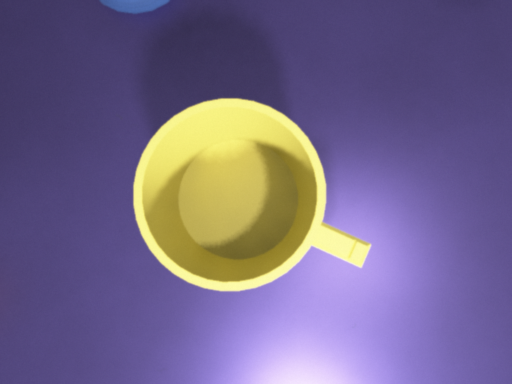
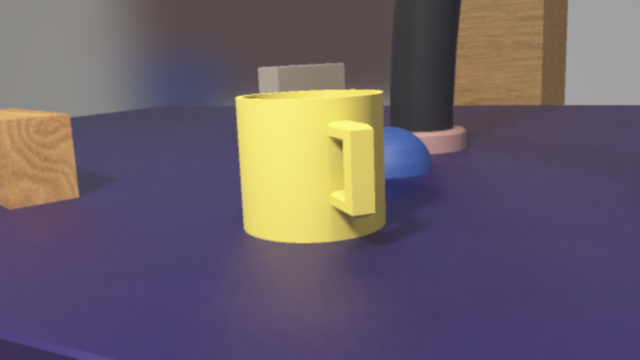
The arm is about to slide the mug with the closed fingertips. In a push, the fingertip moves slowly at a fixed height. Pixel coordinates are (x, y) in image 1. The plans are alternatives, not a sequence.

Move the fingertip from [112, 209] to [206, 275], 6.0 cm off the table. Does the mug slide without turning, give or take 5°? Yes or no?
No

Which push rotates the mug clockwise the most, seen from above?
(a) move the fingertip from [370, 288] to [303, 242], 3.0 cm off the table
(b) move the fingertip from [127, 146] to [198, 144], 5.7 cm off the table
(b)

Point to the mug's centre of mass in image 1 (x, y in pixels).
[245, 201]
